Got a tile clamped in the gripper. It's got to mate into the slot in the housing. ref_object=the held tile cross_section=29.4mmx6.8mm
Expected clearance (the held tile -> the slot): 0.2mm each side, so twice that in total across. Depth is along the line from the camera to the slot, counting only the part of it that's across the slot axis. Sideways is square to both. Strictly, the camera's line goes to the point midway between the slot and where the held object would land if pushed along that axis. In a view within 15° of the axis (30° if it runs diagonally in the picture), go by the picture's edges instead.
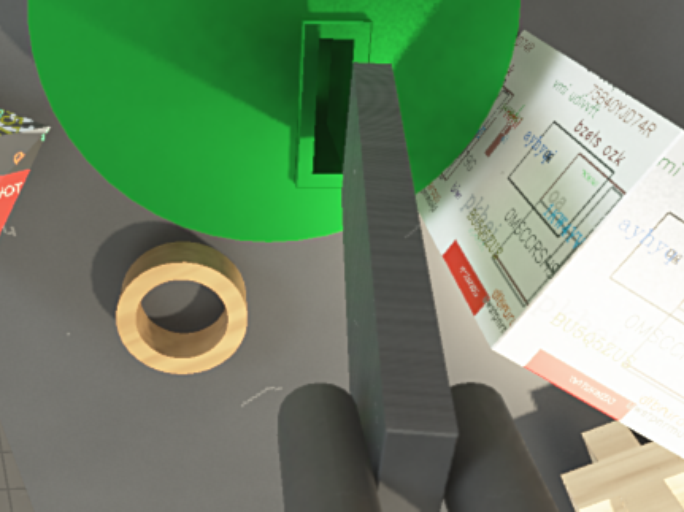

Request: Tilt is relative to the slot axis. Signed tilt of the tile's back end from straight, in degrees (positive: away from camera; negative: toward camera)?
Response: +7°

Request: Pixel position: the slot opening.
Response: (332, 108)

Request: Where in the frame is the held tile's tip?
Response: (364, 131)

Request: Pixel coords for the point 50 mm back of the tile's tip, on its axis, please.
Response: (383, 322)

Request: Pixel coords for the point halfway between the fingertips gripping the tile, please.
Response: (388, 416)

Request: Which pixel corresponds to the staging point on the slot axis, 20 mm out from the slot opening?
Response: (347, 143)

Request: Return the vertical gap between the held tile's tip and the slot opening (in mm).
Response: 14.8 mm

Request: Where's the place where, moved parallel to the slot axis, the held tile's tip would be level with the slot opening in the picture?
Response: (352, 106)
